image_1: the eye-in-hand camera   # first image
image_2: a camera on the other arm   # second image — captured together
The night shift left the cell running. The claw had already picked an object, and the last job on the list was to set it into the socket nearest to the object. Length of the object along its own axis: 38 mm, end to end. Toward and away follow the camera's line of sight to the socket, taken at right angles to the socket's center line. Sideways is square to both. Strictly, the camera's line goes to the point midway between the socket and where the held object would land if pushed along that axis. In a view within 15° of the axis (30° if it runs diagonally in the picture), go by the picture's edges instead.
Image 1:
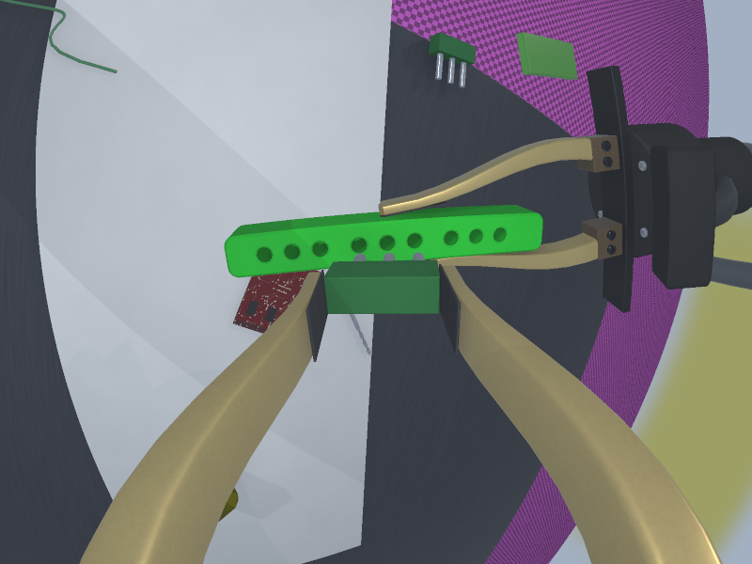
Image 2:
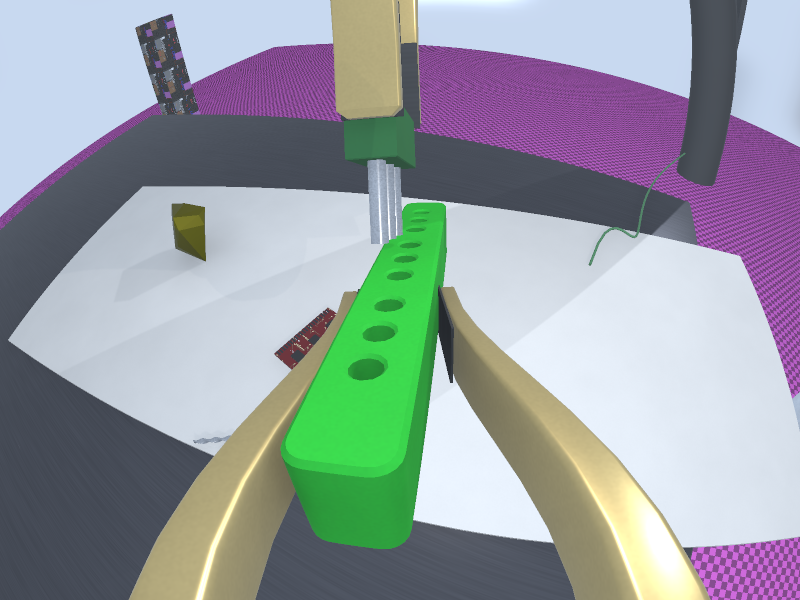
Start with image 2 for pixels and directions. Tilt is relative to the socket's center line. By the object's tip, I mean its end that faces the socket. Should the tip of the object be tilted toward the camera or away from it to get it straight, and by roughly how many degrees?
Away from the camera, 13°
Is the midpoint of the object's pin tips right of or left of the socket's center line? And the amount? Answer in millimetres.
4.4 mm left
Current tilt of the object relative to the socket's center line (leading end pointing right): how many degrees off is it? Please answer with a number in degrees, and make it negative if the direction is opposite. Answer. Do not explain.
-1
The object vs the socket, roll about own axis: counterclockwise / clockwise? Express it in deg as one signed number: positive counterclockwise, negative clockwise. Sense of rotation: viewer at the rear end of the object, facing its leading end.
0
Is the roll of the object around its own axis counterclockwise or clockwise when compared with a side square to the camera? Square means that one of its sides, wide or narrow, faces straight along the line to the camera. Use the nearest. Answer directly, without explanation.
Clockwise
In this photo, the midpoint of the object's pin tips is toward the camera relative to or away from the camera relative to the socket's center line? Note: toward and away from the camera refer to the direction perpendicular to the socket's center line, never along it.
Away
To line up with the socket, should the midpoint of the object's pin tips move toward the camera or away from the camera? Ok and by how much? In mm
1.2 mm toward
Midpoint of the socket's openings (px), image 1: (387, 243)
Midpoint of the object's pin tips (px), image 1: (389, 258)
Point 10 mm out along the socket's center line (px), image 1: (391, 250)
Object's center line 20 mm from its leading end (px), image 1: (385, 275)
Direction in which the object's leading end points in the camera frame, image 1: [0.09, -0.38, 0.92]
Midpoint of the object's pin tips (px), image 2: (388, 238)
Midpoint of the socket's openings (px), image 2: (404, 257)
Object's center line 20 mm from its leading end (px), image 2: (385, 170)
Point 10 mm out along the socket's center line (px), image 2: (402, 224)
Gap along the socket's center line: 5.8 mm
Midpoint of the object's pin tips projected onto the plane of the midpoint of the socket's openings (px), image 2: (389, 257)
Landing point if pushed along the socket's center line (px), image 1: (387, 254)
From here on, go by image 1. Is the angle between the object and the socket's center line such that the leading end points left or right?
Right
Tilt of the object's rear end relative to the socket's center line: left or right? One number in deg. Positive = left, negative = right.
+12
